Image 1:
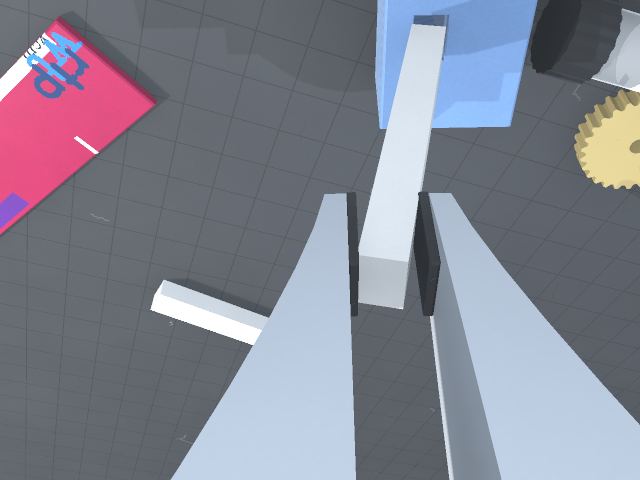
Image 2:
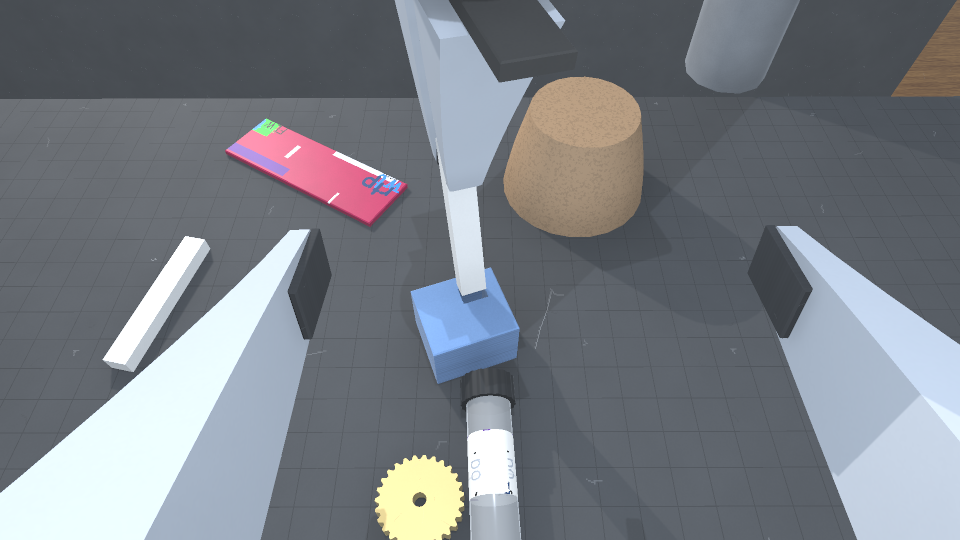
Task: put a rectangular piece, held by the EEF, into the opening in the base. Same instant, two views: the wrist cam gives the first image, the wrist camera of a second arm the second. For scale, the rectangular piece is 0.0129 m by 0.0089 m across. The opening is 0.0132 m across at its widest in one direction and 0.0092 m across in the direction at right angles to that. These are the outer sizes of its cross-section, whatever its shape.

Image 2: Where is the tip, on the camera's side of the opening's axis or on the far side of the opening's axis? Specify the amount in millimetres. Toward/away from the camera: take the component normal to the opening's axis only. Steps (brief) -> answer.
Image 2: tip at (471, 286), opening at (473, 292)
Image 1: tip at (426, 47), opening at (429, 38)
Let g be the gap along the axis, d the offset away from image 2's camera, and s the offset to the right in image 2
s ≈ -0.8 mm
In image 2 it looks 3.1 mm out along the axis: 0.56 g + 0.83 d = 3.1
In image 1 it looks 2.1 mm out along the axis: 0.48 g - 0.5 d - 0.72 s = 2.1
Solving: g = 4.1 mm, d = 0.9 mm
=> Far side, 0.9 mm
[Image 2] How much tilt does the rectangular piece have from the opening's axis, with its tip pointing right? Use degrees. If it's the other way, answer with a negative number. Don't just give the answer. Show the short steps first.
Tip at (471, 286)
50 mm back along its center line: (461, 207)
If it were straight, that would be at (469, 221)
The difference has a component of 7.9 px left
At about 2.27 px/mm, that's 7.9 / 2.27 = 3.5 mm
Its tail end leans asin(3.5 / 50) = 4° that way, so its tip points right
=> 4
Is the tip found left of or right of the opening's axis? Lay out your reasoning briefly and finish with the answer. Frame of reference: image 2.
Tip at (471, 286), opening at (473, 292)
Gap along the axis ≈ 4.2 mm
Pushed straight in, it lands at (471, 291)
Its miss has a component of 1.6 px left
Scale that way ≈ 1.96 px/mm
Offset = 1.6 / 1.96 = 0.8 mm
=> Left
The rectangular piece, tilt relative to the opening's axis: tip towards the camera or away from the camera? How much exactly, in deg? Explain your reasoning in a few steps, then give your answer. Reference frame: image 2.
If it were straight, the rectangular piece would be seen about 34° from end-on
It's seen about 45° from end-on
Its tail end leans 45 - 34 = 11° away from the camera, so its tip points towards the camera
=> Towards, 11°
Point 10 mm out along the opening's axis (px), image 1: (433, 57)
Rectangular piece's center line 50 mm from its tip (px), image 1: (404, 162)
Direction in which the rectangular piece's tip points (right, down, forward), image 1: [0.21, -0.70, 0.68]
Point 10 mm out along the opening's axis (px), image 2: (472, 281)
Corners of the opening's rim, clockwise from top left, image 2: (458, 289), (482, 282), (488, 296), (463, 303)
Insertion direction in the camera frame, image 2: [0.00, 0.59, 0.81]
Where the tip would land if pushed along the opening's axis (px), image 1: (424, 40)
